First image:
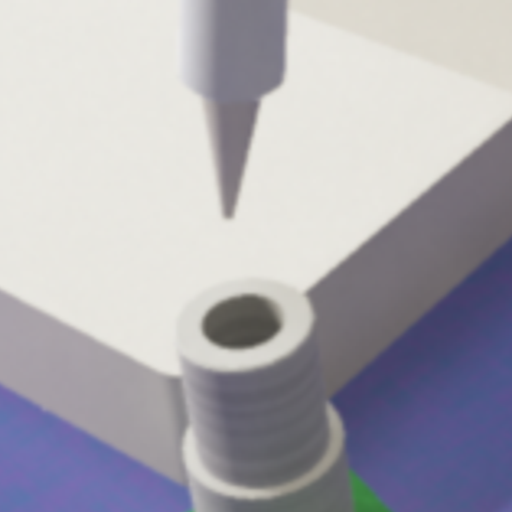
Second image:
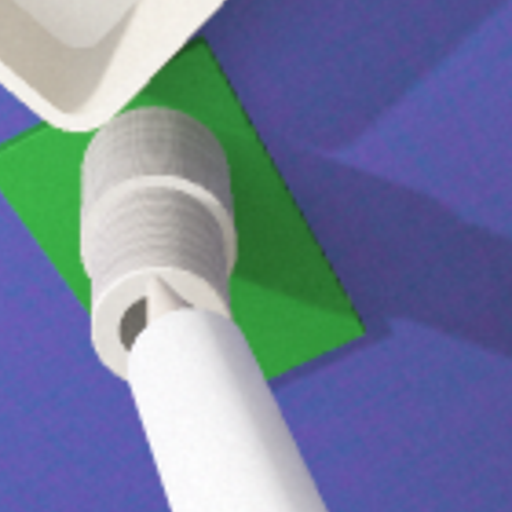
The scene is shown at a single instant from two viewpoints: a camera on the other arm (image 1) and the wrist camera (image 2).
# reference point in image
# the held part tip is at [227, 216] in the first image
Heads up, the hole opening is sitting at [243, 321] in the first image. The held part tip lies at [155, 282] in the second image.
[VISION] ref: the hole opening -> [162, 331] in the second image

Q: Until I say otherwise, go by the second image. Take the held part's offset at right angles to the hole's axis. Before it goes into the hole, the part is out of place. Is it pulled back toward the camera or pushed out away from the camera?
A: Pulled back

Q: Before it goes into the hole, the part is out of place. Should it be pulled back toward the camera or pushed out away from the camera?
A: Pushed out

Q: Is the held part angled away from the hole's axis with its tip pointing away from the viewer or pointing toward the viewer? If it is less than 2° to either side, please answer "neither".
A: Away

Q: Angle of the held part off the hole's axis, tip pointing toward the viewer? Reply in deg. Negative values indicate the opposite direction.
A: -6

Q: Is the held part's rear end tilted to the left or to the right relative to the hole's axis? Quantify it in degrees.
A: Right, 9°

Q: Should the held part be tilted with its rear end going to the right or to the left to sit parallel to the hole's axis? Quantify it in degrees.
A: Left, 9°

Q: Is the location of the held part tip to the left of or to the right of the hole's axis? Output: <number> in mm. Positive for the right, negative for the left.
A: -0.6
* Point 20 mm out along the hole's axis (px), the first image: [225, 218]
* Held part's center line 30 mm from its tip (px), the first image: [232, 43]
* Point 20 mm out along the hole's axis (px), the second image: [165, 408]
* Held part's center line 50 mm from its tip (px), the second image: [231, 469]
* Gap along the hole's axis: 9.4 mm
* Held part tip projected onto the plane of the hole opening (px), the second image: [154, 247]
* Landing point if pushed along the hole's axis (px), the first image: [235, 263]

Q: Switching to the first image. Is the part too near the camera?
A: No

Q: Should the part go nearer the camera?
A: Yes

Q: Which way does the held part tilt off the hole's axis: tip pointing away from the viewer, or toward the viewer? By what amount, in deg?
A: Toward, 5°

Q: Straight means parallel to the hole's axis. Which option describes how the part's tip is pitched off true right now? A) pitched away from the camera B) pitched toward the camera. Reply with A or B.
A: B
